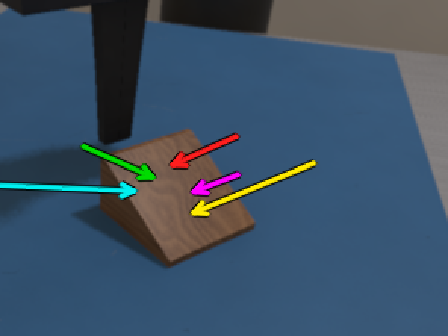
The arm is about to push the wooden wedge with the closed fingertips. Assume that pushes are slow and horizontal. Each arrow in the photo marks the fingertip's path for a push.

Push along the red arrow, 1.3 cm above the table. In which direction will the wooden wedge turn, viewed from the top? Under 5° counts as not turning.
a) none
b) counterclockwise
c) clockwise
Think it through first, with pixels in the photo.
The push goes from (236, 136) to (173, 164).
In the photo, it goes mostly left.
The center of mass is at (169, 194). Projected to the push's height, it's at (170, 182).
The push's line passes above the center of mass.
Pushing left, above the center of mass, turns it counterclockwise.
Answer: b
